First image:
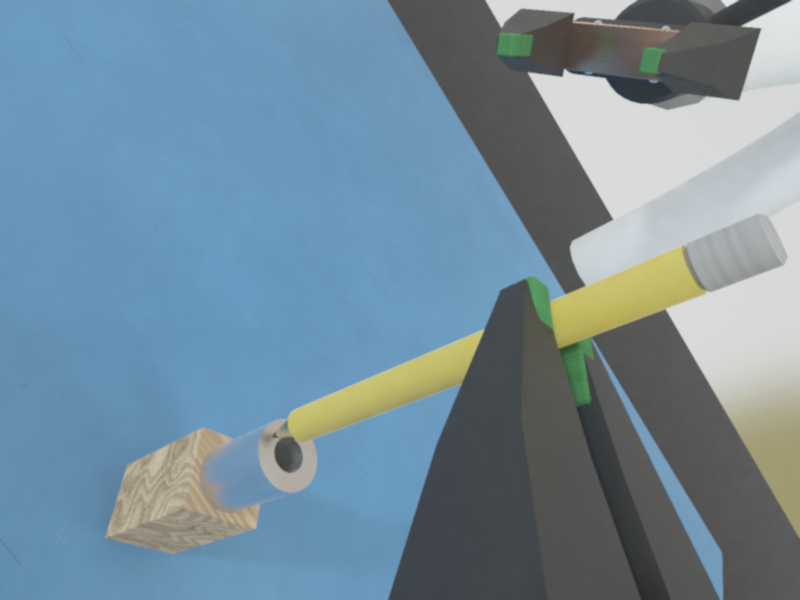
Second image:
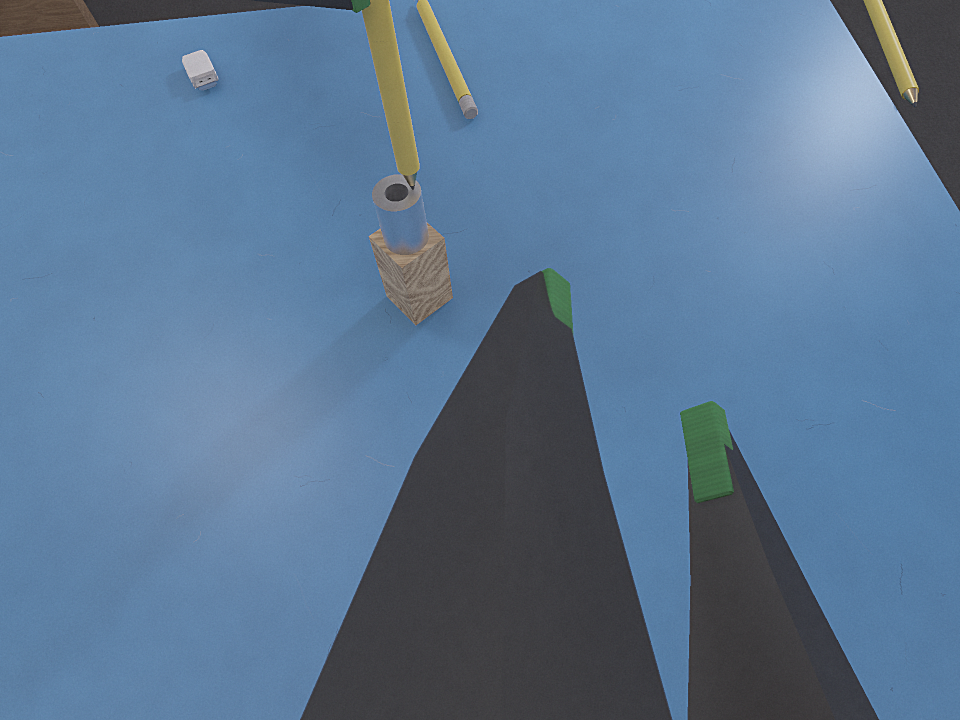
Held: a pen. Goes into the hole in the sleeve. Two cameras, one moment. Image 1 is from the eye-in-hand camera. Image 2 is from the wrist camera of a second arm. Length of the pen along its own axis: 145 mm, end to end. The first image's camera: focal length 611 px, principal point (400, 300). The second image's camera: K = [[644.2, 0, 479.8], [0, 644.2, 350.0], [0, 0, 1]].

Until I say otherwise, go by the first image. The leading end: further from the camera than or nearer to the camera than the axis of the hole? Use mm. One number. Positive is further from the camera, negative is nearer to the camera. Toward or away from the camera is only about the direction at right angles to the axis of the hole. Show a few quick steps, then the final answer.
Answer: The first image: leading end at (273, 436), hole at (288, 454)
The second image: leading end at (413, 189), hole at (396, 192)
Let g be the gap along the axis, d the offset away from the first image's camera, and s the offset downward in the first image
s ≈ -7.1 mm
In the first image it looks -2.6 mm out along the axis: 0.65 g + 0.76 d + 0.02 s = -2.6
In the second image it looks 0.0 mm out along the axis: 0.7 g - 0.65 d + 0.31 s = 0.0
Solving: g = 0.1 mm, d = -3.3 mm
Answer: -3.3
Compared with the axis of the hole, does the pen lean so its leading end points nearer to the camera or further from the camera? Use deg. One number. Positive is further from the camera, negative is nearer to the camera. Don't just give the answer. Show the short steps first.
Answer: Leading end at (273, 436)
50 mm back along its center line: (388, 390)
If it were straight, that would be at (388, 386)
The difference has a component of 1.6 px nearer to the camera
At about 2.35 px/mm, that's 1.6 / 2.35 = 0.7 mm
Its rear end leans asin(0.7 / 50) = 1° that way, so its leading end points further from the camera
Answer: 1
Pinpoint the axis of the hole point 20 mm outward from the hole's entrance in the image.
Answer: (331, 438)
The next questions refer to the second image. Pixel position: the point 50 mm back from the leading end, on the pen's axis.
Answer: (394, 99)
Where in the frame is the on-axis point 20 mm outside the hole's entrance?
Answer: (389, 160)
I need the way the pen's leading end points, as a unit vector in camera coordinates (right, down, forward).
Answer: [0.06, 0.50, 0.86]
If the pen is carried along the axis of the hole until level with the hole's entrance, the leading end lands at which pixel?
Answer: (413, 189)
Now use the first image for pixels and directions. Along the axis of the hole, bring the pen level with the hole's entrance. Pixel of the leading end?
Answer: (273, 436)
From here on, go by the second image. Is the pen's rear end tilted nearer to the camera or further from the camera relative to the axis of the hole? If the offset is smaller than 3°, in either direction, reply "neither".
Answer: neither
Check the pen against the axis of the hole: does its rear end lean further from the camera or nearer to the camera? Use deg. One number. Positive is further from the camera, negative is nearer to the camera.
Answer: 1
